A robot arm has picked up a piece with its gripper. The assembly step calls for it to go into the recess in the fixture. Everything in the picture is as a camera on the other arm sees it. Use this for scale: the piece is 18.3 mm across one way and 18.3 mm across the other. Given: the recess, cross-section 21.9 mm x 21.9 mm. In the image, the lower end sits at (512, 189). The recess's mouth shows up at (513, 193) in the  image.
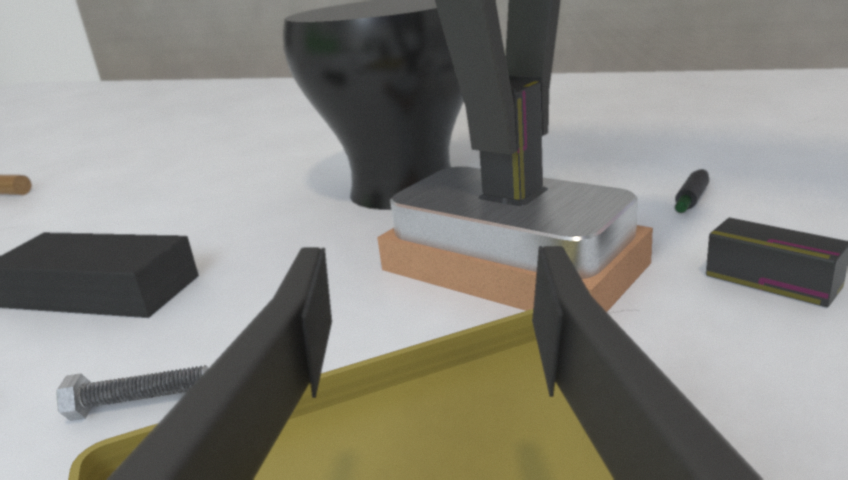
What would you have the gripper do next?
It's lined up and straight, so slide it straight in.
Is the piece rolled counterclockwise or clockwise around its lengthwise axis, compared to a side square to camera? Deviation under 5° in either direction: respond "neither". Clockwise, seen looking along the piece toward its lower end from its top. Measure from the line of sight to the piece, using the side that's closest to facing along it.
clockwise
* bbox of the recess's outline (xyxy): [474, 180, 551, 207]
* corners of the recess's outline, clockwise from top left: (474, 198), (504, 180), (551, 187), (523, 207)
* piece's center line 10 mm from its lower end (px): (511, 165)
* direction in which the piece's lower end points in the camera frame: [0.10, 0.90, 0.42]
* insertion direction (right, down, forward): [0.11, 0.90, 0.42]
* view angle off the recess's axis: 68.8°
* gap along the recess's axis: 1.3 mm
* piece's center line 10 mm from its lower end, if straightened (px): (511, 165)
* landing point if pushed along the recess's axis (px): (512, 193)
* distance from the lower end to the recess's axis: 0.1 mm
